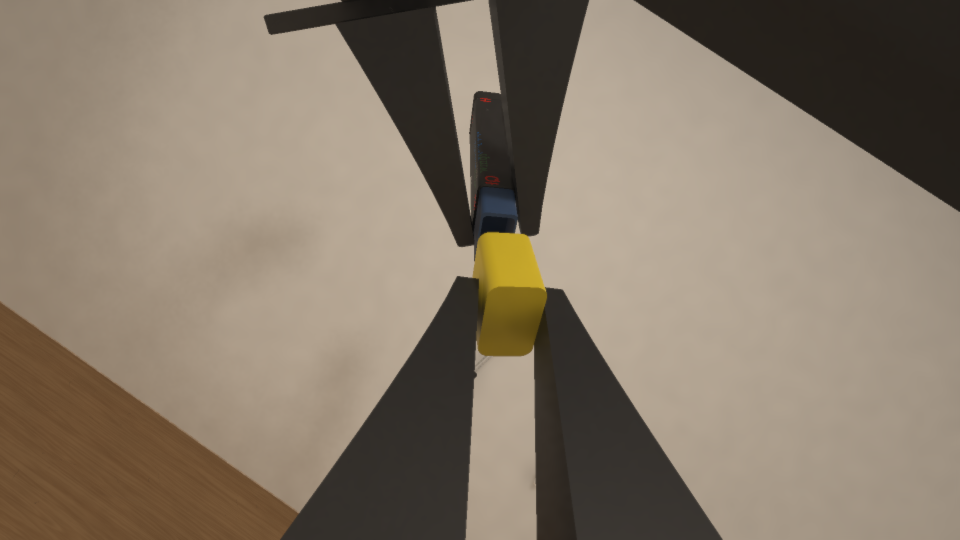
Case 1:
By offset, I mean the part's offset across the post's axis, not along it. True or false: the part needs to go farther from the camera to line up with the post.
True
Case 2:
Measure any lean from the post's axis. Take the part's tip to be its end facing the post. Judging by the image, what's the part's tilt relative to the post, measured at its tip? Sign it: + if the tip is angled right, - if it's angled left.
-5°
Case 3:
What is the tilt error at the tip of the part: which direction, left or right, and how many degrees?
Left, 5°
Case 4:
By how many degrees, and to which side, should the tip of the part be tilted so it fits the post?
5° to the right
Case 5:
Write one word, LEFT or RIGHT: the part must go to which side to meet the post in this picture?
LEFT
